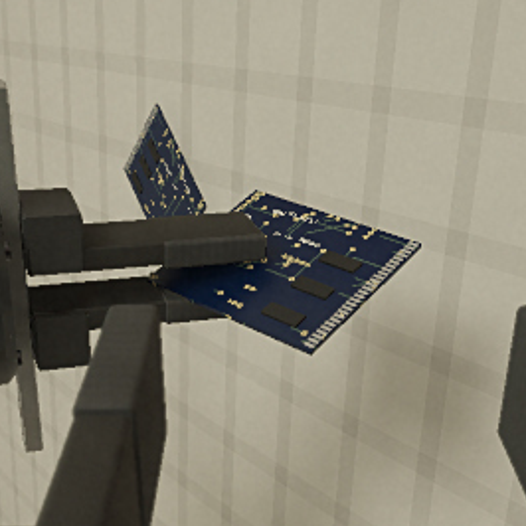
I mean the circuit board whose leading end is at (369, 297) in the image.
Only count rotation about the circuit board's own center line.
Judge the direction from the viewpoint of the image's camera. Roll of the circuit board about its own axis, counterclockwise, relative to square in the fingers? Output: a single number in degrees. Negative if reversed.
+20
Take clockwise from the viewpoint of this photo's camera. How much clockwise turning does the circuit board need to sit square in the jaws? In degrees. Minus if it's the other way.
+20
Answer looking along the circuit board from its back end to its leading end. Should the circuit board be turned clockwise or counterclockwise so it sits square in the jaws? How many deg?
counterclockwise, 20°
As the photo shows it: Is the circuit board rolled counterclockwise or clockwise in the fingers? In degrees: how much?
counterclockwise, 20°
